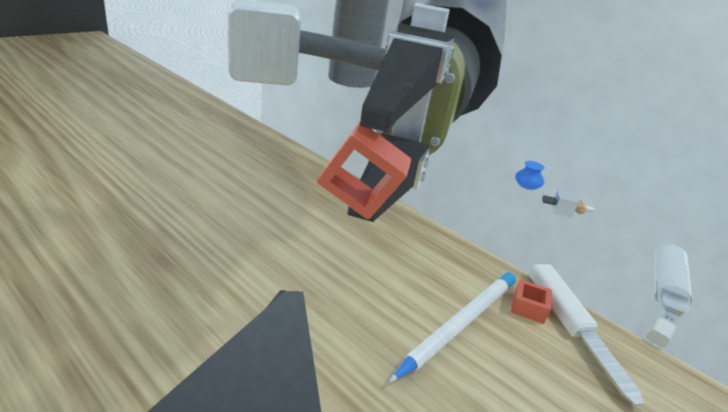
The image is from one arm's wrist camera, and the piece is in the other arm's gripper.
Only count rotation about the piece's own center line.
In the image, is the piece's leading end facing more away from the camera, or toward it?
Toward
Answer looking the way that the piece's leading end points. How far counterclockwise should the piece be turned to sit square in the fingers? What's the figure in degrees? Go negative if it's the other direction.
-27.1
